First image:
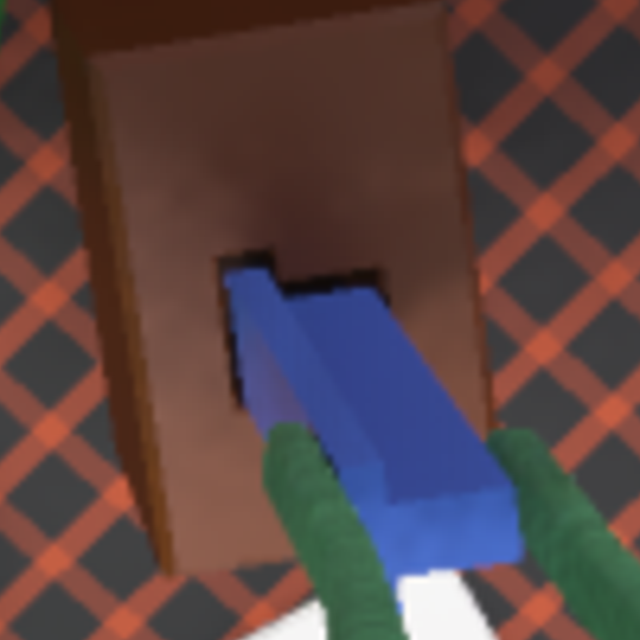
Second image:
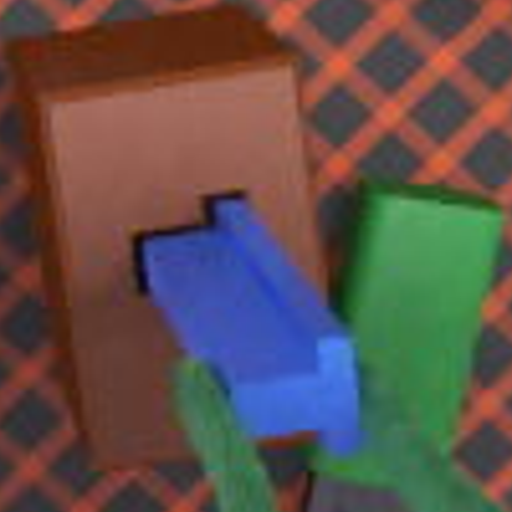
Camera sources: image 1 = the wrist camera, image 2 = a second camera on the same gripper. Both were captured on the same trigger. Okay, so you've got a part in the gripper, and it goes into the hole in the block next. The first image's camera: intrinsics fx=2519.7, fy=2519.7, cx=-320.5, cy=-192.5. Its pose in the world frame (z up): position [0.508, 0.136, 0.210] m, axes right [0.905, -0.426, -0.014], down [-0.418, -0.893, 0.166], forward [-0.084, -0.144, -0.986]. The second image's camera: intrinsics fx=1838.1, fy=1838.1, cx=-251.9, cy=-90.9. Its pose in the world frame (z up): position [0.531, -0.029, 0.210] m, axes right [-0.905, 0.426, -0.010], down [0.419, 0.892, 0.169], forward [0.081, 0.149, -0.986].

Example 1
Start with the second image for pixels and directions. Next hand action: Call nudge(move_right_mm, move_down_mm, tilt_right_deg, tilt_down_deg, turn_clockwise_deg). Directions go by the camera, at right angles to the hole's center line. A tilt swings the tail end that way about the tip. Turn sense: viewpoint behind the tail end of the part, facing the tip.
nudge(-0.2, 0.3, 0, 0, 0)
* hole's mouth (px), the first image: [306, 322]
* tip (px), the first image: [305, 328]
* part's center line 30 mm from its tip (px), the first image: [409, 497]
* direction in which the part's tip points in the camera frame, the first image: [0.02, -0.16, 0.99]
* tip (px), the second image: [196, 255]
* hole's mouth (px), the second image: [193, 255]
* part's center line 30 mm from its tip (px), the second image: [277, 376]
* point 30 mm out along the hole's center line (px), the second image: [271, 375]
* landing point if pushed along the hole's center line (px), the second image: [195, 253]
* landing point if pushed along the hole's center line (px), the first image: [304, 325]
